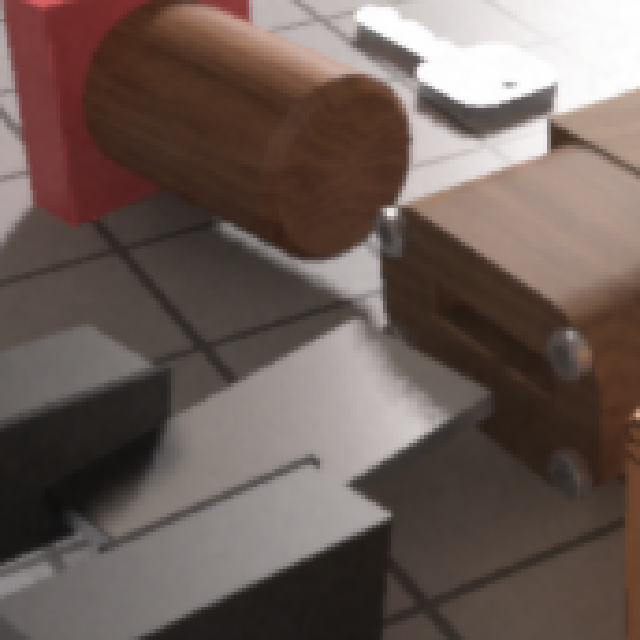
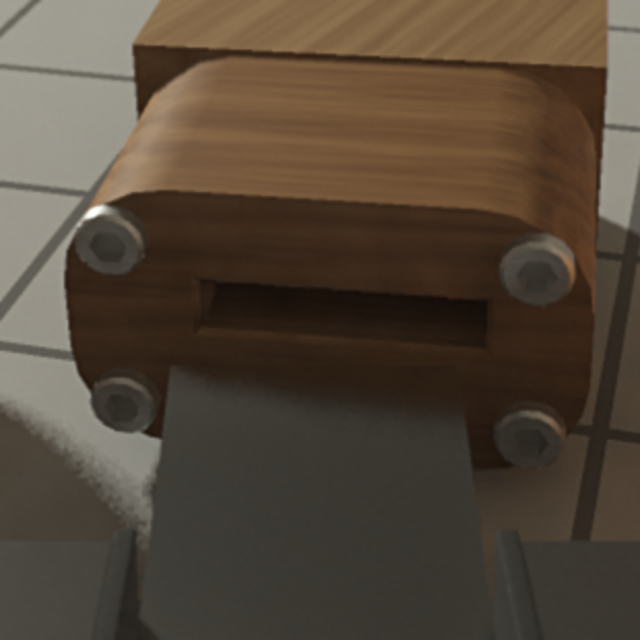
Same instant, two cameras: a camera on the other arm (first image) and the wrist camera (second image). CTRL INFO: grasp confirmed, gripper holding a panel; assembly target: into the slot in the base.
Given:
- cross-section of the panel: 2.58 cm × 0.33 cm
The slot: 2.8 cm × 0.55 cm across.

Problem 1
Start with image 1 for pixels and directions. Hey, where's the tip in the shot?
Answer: (424, 363)
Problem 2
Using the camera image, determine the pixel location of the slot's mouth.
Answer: (490, 340)
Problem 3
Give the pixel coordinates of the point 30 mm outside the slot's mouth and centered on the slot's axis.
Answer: (298, 421)
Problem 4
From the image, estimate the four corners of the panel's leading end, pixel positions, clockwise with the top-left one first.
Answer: (357, 317), (493, 391), (493, 412), (359, 337)
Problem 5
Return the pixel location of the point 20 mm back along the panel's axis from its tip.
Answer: (308, 431)
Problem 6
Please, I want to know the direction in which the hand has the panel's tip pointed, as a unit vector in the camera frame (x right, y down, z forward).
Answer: [0.64, -0.36, 0.68]
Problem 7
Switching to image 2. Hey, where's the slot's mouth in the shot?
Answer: (340, 317)
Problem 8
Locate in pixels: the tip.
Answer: (314, 379)
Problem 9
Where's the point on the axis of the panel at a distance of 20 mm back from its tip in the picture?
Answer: (315, 530)
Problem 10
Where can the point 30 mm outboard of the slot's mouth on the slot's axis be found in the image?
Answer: (286, 525)
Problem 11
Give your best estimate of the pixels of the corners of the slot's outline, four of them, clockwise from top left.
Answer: (197, 283), (487, 304), (485, 352), (200, 330)
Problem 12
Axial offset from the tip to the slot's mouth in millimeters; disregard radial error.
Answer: 10.2 mm
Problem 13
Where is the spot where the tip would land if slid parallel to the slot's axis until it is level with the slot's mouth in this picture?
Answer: (331, 317)
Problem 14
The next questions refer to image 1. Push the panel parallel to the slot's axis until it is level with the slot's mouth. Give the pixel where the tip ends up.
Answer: (486, 337)
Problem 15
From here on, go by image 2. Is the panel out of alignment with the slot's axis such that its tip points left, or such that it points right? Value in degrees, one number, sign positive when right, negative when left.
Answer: -9
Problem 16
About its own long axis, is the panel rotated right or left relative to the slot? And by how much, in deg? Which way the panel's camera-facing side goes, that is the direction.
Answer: Right, 1°
